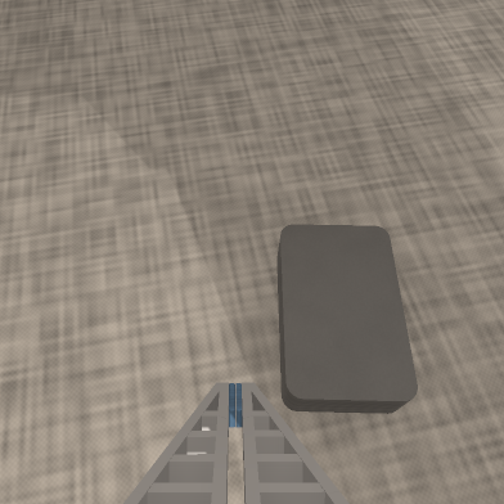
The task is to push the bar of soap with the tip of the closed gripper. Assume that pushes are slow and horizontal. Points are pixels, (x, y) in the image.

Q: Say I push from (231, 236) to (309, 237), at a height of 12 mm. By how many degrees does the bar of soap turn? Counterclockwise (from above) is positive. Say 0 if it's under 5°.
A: -24
